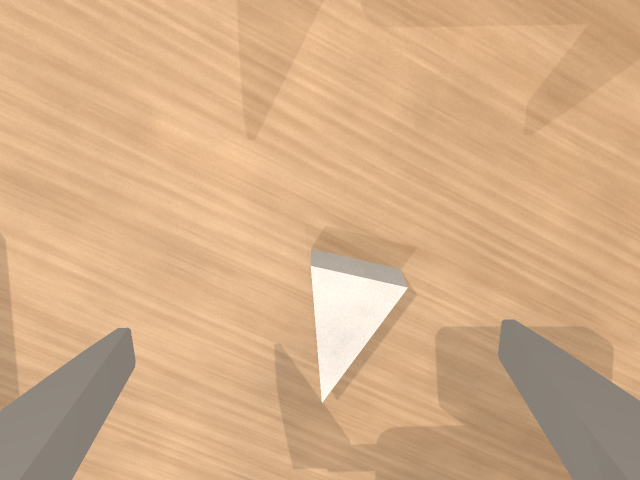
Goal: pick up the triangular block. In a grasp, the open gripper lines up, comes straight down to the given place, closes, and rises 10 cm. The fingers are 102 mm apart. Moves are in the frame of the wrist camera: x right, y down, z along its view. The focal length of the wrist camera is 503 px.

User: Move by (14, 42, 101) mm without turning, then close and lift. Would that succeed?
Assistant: Yes

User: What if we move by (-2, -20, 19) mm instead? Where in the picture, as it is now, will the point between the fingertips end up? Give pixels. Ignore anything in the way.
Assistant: (311, 265)

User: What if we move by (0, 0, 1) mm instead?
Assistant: (317, 340)

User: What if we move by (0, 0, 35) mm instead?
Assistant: (317, 321)

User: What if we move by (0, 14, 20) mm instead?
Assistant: (317, 373)

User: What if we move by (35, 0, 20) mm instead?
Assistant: (426, 328)

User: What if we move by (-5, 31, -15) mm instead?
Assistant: (298, 477)

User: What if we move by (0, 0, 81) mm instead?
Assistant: (318, 304)
